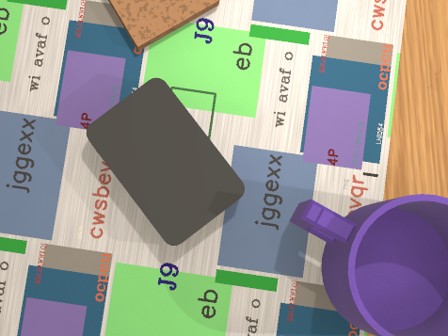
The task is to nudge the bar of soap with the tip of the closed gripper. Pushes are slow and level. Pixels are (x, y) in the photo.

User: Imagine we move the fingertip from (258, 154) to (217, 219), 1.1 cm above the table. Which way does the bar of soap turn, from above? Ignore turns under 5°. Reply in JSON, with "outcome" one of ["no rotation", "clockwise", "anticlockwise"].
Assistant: {"outcome": "clockwise"}
